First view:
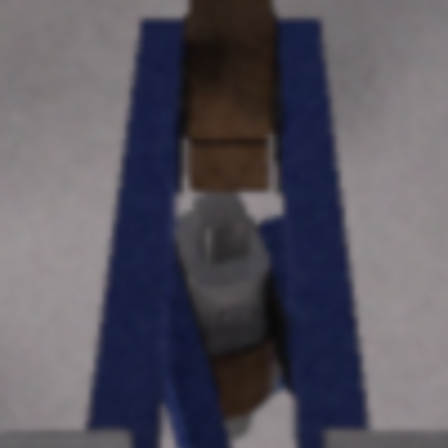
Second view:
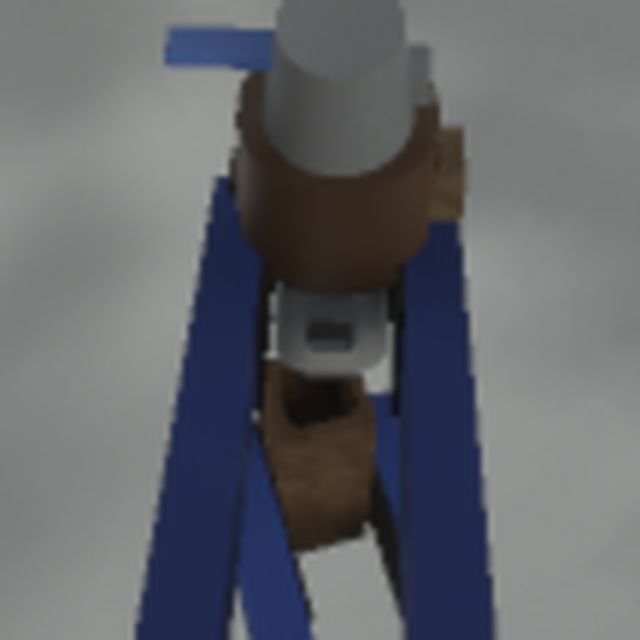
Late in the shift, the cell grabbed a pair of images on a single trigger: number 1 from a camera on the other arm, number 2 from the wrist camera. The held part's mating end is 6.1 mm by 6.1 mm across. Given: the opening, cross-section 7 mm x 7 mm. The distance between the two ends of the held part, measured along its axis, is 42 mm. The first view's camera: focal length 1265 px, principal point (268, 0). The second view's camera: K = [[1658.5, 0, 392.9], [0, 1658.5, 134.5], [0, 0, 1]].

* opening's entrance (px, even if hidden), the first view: (230, 164)
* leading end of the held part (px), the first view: (220, 207)
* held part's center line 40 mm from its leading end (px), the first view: (220, 399)
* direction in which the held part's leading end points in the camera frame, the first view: [0.02, -0.79, -0.61]
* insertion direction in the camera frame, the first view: [0.02, -0.80, -0.60]
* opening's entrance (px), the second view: (316, 391)
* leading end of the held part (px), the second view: (330, 352)
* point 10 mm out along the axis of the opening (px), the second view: (317, 333)
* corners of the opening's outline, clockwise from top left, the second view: (271, 371), (340, 354), (361, 413), (290, 431)
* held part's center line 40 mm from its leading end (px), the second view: (340, 47)
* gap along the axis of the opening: 7 mm
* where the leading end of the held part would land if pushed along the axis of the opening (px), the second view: (328, 393)
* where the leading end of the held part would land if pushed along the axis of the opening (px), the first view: (220, 166)
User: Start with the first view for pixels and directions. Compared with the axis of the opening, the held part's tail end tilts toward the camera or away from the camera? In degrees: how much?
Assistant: away, 1 degree
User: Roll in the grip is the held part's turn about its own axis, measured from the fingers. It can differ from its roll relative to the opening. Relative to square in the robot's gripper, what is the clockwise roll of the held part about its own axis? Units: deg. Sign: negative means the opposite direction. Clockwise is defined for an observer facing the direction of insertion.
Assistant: 0
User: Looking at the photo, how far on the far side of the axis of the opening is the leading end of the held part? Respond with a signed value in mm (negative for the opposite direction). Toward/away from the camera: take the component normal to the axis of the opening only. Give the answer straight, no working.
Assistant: 0
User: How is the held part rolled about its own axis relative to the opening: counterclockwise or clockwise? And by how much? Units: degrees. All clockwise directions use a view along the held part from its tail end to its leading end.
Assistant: clockwise, 19 degrees
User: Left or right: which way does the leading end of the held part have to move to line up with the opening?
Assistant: right
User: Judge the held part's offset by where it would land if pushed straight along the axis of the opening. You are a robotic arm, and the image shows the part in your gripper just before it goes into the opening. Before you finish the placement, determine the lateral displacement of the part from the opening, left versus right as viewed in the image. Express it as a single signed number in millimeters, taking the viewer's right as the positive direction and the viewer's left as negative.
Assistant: -1 mm
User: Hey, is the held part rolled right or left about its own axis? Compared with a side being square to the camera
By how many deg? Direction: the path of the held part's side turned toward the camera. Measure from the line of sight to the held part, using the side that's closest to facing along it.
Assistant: Can't tell exactly from this view: somewhere between 12 degrees right and 42 degrees right. A closer look or another angle would help.
